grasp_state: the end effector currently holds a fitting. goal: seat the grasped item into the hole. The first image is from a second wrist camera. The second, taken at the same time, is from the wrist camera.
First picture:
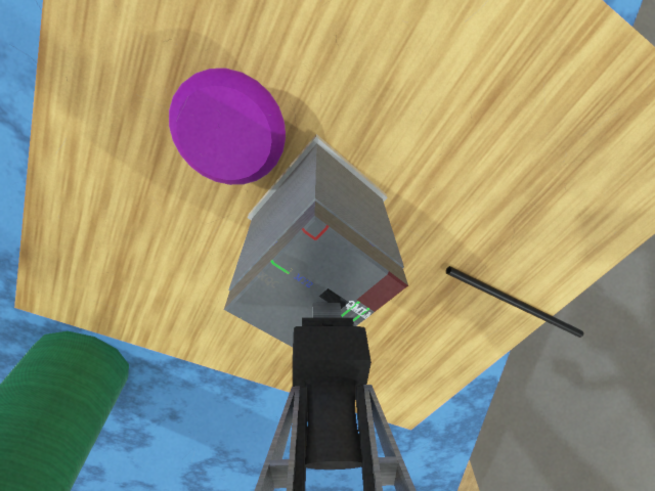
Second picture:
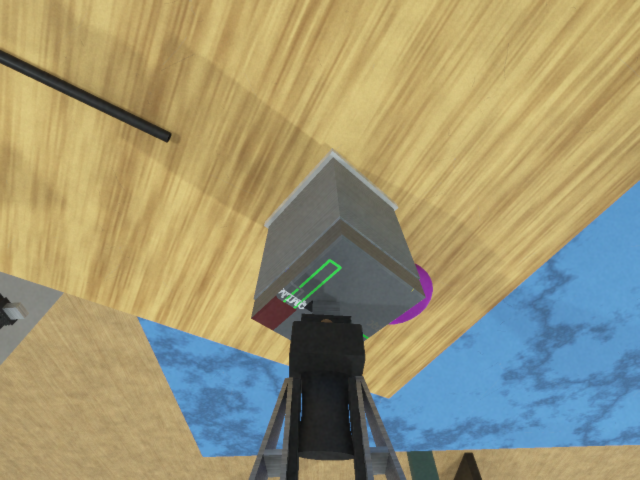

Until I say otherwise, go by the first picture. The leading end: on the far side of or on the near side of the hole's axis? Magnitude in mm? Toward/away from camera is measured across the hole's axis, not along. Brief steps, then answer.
The first picture: leading end at (326, 307), hole at (334, 299)
The second picture: leading end at (325, 305), hole at (318, 310)
Let g be the gap along the axis, d the offset away from the first picture's camera, and s the offset to the right in the first picture
s ≈ -3.5 mm
In the first picture it looks 3.1 mm out along the axis: 0.68 g + 0.74 d + 0.01 s = 3.1
In the second picture it looks -1.9 mm out along the axis: 0.71 g - 0.7 d + 0.02 s = -1.9
Solving: g = 0.8 mm, d = 3.5 mm
Final answer: far side, 3.5 mm
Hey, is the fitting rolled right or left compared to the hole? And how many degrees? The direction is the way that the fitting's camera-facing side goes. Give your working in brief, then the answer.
Across its leading end, its midline runs from (313, 307) to (339, 307)
Matched to the hole, that would run from (316, 301) to (335, 313)
So it's rolled about 38° left
Final answer: left, 38 deg
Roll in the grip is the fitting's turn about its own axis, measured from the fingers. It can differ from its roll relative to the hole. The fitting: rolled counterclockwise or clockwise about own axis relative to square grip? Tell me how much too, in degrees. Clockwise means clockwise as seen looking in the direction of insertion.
clockwise, 4 deg
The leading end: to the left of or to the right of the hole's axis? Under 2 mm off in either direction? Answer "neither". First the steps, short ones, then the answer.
Leading end at (326, 307), hole at (334, 299)
Gap along the axis ≈ 0.8 mm
Pushed straight in, it lands at (326, 305)
Its miss has a component of 8.3 px left
Scale that way ≈ 2.37 px/mm
Offset = 8.3 / 2.37 = 3.5 mm
Final answer: left
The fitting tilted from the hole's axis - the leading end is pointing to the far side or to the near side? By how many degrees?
near side, 1 deg
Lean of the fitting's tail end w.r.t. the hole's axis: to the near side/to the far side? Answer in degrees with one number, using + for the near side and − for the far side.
-1
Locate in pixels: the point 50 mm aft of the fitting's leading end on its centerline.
(332, 424)
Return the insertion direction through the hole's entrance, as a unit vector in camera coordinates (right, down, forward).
[-0.01, -0.56, 0.83]
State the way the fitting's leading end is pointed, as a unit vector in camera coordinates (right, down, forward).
[-0.04, -0.58, 0.82]
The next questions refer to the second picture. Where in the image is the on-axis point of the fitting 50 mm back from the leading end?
(325, 416)
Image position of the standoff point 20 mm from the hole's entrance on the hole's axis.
(318, 346)
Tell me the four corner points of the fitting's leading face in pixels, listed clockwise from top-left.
(313, 300), (338, 301), (337, 310), (313, 309)
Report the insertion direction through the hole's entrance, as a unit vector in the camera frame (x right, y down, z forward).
[-0.01, -0.56, 0.83]
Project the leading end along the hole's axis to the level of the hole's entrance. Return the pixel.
(325, 304)
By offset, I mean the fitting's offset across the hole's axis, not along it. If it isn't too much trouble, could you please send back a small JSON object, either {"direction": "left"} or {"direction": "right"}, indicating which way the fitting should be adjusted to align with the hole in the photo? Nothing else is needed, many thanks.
{"direction": "left"}
